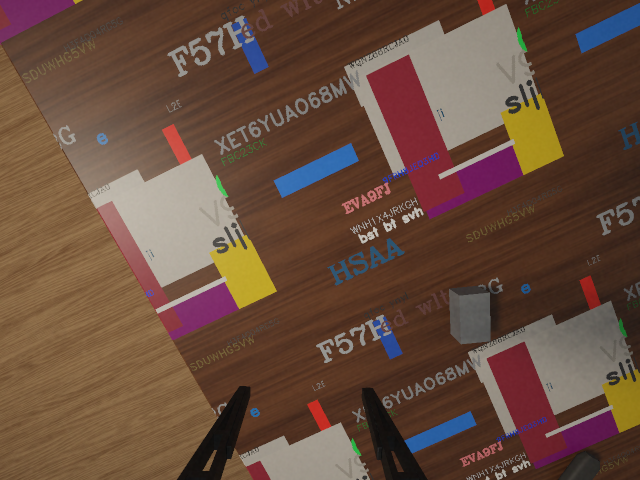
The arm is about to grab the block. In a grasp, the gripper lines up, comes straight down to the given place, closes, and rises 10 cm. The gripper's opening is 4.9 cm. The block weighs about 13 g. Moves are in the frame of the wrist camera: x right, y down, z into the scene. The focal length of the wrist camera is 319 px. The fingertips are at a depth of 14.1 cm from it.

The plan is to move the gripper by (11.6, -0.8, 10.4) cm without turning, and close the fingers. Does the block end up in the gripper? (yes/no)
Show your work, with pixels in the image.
Open fingertips: (431, 315) and (494, 317)
Their height above the table: 0.7 cm
Way in: clear.
The fingers overlap it by 1.1 cm from their tips.
Width at the pads: 2.2 cm
Once gripped, the pads press on it about 5° from head-on.
Weight: about 13 g
Center of mass: (469, 314), 0.3 cm horizontally from the middle of where it's gripped
The pads can hold that.
Answer: yes

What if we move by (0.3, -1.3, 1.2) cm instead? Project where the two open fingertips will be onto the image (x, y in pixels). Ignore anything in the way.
(261, 351) and (363, 353)

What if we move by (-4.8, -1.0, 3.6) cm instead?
(177, 342) and (266, 343)

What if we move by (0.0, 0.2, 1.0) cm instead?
(254, 385) and (357, 386)

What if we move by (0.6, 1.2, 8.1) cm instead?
(285, 353) and (355, 354)

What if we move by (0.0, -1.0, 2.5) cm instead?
(260, 349) and (355, 350)

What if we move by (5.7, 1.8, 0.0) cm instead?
(379, 433) and (489, 434)
